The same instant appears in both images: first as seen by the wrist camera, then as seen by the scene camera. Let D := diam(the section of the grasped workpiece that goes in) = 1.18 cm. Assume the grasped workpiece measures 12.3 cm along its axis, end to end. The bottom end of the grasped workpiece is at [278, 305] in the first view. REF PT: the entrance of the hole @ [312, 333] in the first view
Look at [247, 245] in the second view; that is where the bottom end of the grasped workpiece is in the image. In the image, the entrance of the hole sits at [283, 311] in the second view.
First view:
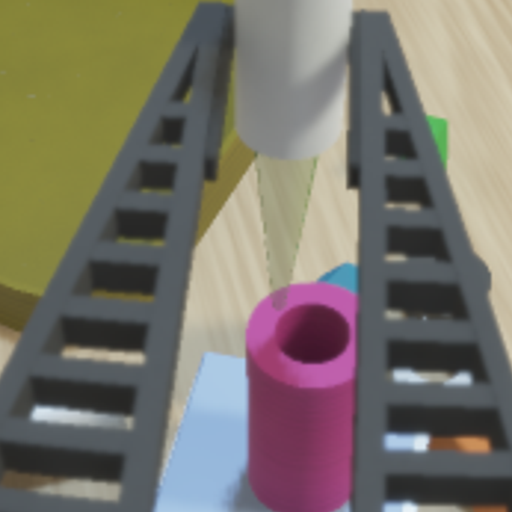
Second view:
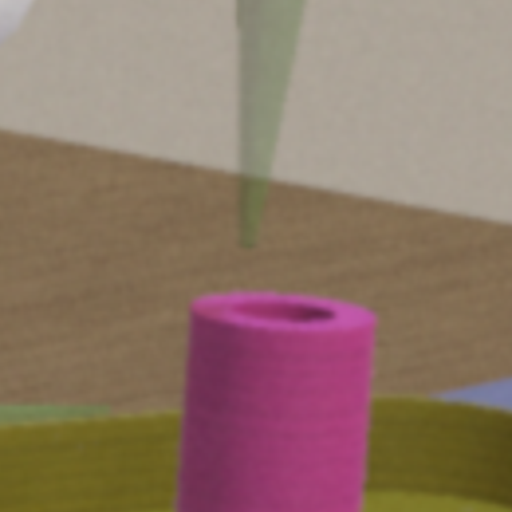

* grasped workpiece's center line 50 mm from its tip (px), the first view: [288, 110]
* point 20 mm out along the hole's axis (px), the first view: [316, 268]
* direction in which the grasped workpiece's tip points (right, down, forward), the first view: [0.03, 0.79, 0.62]
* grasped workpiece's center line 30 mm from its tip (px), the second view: [267, 36]
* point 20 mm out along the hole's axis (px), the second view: [293, 171]
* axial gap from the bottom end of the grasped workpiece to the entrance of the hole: 8.4 mm
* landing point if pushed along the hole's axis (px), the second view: [242, 304]
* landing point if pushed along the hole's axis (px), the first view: [278, 332]
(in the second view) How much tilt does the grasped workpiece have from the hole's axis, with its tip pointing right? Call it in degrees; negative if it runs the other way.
-1
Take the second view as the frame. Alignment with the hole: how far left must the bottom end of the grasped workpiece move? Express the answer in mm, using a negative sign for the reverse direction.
-5.7
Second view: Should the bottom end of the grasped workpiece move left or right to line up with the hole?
right
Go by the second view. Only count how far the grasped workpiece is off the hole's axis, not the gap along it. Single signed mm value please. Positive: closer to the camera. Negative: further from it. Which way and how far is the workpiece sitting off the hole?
-3.6
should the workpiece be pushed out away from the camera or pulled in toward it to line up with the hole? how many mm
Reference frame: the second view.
pulled in toward the camera, 3.6 mm
